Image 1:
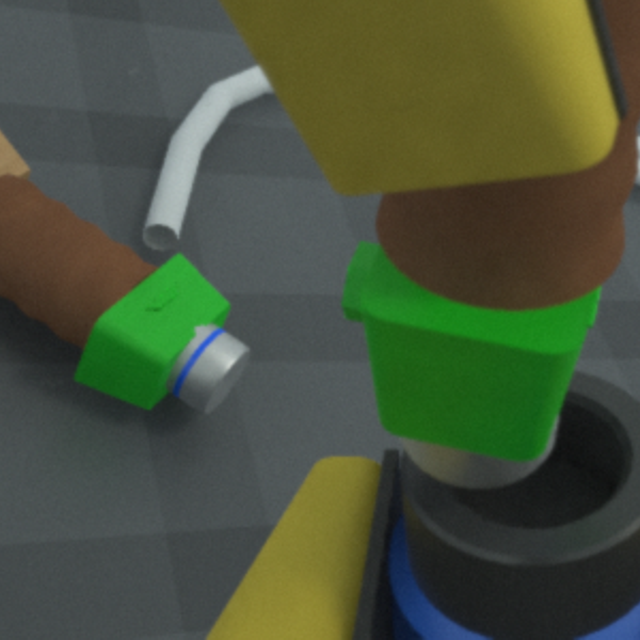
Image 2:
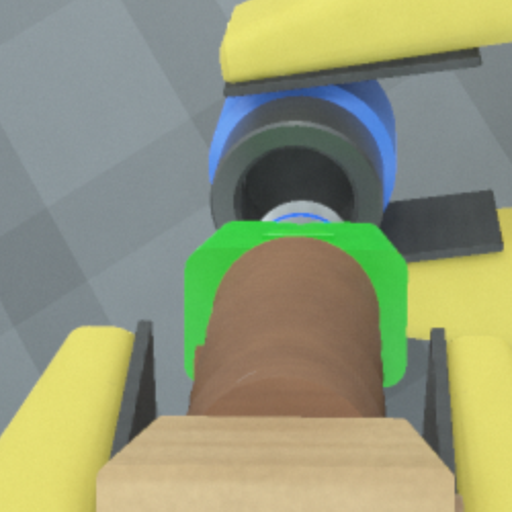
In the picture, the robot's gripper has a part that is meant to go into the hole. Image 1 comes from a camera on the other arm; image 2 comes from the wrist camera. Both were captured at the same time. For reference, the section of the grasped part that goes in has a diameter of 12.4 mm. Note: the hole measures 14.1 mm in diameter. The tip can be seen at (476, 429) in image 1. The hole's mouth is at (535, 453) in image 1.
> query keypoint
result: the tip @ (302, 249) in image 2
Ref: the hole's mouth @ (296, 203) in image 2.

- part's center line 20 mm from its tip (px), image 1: (501, 226)
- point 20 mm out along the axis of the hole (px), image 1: (533, 245)
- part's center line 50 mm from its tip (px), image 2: (282, 467)
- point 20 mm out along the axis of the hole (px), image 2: (282, 287)
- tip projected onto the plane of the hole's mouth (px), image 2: (303, 238)
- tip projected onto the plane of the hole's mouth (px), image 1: (477, 455)

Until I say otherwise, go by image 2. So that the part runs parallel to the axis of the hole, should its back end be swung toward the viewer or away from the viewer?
away

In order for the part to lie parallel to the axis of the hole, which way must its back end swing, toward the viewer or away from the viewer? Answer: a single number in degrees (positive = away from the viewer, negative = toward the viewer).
8

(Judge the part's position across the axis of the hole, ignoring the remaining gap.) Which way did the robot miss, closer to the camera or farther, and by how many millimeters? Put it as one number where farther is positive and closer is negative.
+4.4 mm

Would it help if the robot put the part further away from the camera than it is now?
No

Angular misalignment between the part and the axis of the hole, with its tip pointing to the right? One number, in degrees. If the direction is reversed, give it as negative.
-1

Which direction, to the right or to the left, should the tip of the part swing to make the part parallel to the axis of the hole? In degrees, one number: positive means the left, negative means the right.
-1
